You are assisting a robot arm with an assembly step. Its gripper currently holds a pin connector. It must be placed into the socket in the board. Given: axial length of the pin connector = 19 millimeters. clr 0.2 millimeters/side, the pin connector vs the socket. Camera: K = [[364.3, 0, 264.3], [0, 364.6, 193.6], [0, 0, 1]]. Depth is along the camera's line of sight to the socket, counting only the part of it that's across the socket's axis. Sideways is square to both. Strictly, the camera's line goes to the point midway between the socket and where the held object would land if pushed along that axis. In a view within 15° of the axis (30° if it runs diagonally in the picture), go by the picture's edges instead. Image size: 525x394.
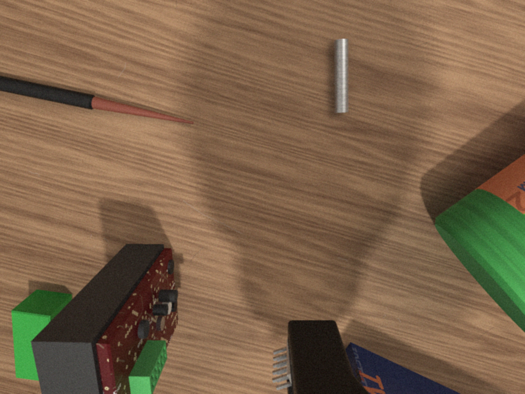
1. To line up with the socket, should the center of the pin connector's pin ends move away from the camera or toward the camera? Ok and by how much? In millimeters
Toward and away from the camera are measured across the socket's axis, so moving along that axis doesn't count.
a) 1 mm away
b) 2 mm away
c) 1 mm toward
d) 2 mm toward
d
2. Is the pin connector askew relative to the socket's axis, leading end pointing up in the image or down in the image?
down
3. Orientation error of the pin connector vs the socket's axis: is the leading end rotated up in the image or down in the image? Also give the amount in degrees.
down, 17°
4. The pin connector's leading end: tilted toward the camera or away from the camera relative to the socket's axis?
away
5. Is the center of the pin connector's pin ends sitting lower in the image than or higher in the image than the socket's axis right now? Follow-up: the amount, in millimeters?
0 mm
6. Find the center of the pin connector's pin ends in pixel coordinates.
x=275, y=369
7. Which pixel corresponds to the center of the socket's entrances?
x=159, y=366
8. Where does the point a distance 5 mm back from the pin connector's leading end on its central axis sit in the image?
x=287, y=365
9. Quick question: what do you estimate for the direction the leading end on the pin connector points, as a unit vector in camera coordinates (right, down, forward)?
[-0.91, 0.38, 0.15]
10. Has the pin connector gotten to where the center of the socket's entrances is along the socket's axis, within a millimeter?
no
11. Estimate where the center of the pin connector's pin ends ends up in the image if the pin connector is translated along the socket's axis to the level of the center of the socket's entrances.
x=160, y=366
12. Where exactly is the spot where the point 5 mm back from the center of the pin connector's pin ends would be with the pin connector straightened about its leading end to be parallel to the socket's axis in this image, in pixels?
x=288, y=369
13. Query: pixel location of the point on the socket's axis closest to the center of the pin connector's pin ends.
x=275, y=369
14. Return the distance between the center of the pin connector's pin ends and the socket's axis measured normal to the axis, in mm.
2 mm
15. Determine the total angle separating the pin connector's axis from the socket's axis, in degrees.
24°
